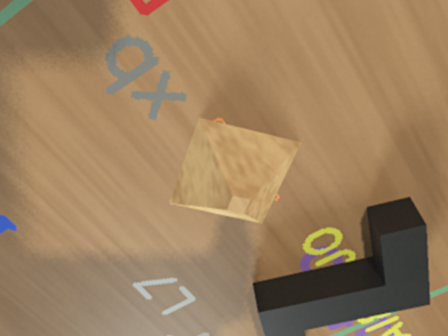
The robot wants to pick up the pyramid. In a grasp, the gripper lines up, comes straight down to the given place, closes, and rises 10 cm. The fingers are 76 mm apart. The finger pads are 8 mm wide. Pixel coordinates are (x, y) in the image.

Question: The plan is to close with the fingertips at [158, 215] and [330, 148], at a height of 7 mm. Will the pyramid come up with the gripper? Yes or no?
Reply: No
